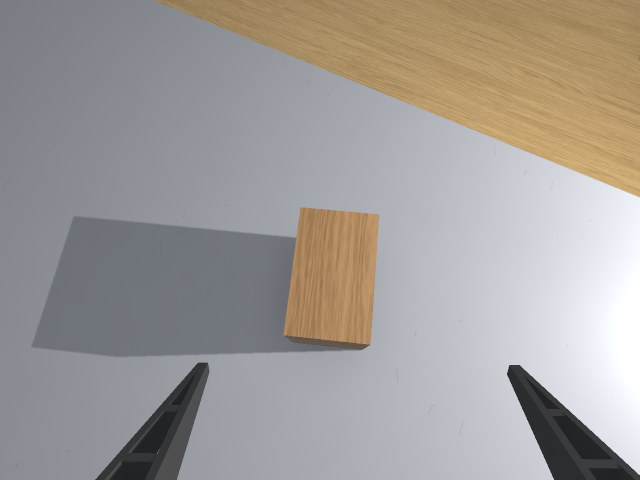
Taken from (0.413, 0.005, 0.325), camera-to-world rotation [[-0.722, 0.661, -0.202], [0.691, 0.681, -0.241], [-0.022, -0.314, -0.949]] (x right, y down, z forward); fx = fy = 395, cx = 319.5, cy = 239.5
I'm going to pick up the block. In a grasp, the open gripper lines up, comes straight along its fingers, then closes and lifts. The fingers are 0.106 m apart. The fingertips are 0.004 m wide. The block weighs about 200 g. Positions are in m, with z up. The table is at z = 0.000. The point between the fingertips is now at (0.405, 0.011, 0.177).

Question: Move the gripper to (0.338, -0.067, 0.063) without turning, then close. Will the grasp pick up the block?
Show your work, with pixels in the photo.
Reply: Open fingertips: (259, 217) and (408, 217)
Their height above the table: 0.063 m
Way in: clear.
The fingers overlap it by 0.012 m from their tips.
Width at the pads: 0.055 m
Once gripped, the pads press on it head-on.
Weight: about 200 g
Center of mass: (332, 283)
The pads can hold that.
Answer: Yes.

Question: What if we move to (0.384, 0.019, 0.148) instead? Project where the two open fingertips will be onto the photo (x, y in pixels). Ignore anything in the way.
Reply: (277, 346) and (524, 347)

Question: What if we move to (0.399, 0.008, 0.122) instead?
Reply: (245, 354) and (461, 356)

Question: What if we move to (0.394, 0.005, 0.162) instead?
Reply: (230, 337) and (496, 339)

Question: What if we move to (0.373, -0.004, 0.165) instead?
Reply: (255, 282) and (514, 283)

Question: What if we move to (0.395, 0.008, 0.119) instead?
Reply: (254, 349) and (466, 350)

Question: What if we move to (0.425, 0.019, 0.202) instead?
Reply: (143, 440) and (522, 444)

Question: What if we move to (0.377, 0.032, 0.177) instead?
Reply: (306, 355) and (605, 357)
